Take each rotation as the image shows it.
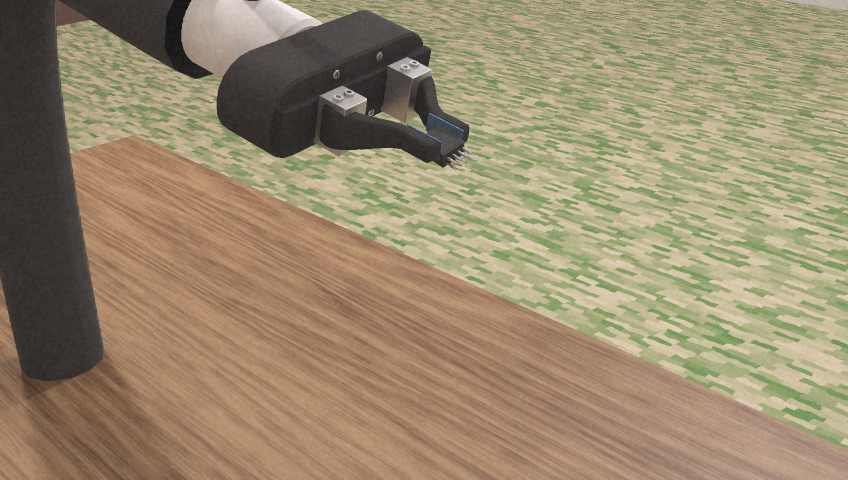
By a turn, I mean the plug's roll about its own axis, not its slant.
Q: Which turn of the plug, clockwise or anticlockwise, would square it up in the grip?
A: Clockwise

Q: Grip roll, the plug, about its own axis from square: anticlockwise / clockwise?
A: Anticlockwise
